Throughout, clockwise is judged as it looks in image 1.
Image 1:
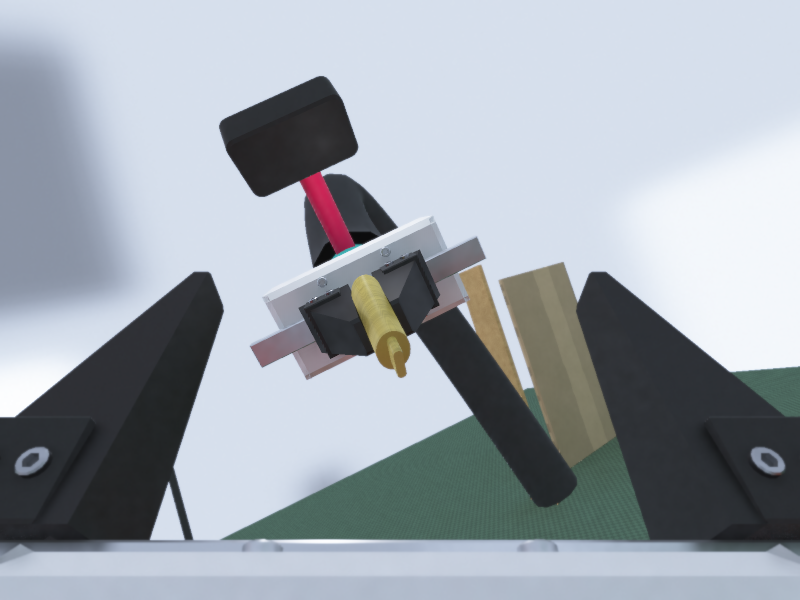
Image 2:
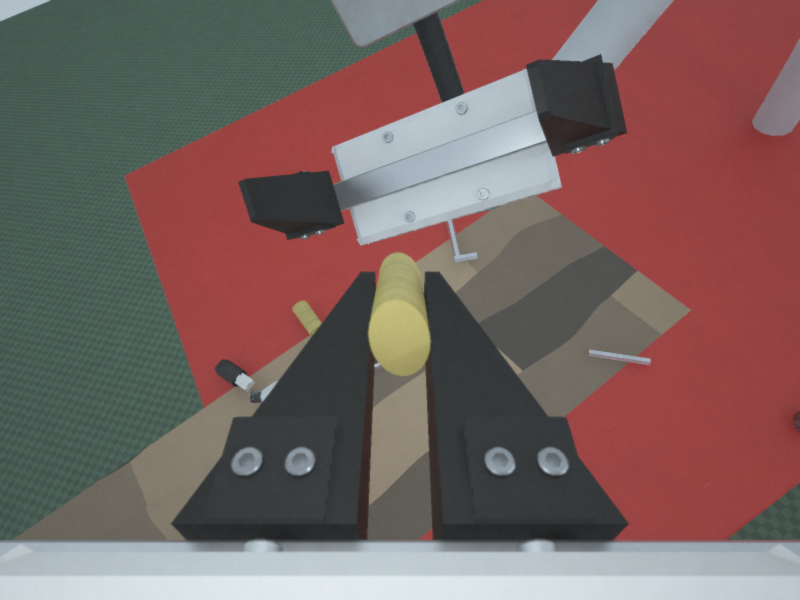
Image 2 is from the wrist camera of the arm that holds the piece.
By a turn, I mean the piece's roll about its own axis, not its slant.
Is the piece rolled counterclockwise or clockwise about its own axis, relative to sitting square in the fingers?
clockwise
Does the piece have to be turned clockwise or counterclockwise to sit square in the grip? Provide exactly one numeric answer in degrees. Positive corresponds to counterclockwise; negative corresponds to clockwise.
11
